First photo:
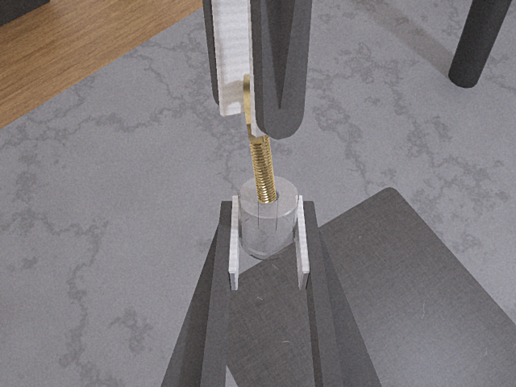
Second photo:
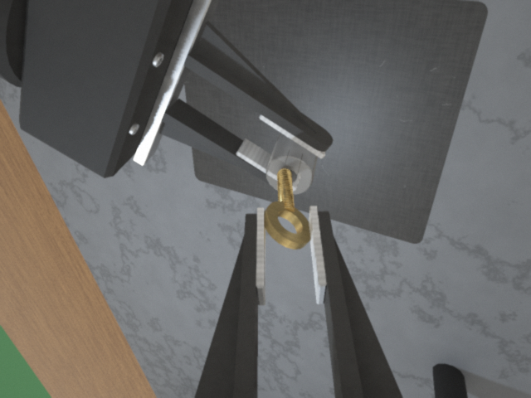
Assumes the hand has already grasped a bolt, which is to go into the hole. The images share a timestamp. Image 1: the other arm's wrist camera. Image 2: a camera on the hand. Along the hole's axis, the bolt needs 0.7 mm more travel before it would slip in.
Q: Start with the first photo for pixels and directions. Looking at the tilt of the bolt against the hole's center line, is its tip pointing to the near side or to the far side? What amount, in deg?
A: near side, 10.0 degrees

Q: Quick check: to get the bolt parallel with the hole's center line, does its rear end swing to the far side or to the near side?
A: near side

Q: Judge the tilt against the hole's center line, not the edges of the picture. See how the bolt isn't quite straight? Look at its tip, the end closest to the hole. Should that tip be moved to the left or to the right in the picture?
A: Left

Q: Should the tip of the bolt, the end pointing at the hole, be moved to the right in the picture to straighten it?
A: No

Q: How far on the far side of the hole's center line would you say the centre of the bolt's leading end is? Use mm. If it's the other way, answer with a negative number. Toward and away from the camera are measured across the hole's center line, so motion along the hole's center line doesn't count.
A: -2
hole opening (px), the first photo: (268, 194)
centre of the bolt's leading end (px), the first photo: (267, 198)
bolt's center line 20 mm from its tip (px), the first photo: (259, 141)
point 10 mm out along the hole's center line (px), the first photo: (269, 171)
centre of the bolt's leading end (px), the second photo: (284, 174)
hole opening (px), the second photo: (289, 176)
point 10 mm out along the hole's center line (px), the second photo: (284, 191)
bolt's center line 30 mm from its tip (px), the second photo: (287, 225)
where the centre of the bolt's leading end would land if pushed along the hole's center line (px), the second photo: (284, 173)
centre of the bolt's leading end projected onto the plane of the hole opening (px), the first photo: (267, 200)
